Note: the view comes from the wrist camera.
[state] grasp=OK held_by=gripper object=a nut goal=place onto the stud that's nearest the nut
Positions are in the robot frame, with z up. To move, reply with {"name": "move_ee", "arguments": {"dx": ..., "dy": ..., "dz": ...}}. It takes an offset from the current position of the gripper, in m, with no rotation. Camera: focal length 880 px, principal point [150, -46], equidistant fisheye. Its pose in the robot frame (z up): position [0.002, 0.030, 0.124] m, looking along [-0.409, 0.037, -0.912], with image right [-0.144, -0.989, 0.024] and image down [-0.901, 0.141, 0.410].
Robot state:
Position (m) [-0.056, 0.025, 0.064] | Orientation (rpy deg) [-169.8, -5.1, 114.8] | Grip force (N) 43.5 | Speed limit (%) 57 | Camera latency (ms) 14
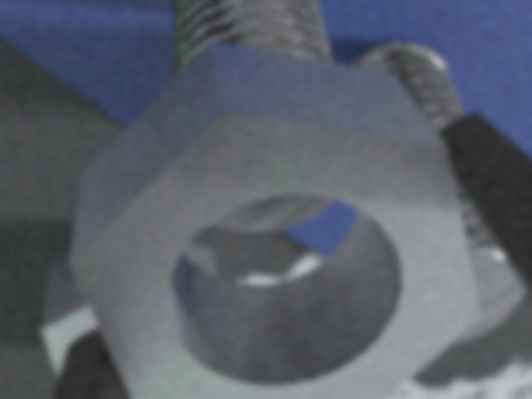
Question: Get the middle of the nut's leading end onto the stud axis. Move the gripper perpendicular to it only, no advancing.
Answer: {"name": "move_ee", "arguments": {"dx": 0.000, "dy": 0.000, "dz": 0.000}}

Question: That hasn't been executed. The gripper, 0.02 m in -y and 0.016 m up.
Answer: {"name": "move_ee", "arguments": {"dx": 0.000, "dy": -0.020, "dz": 0.016}}
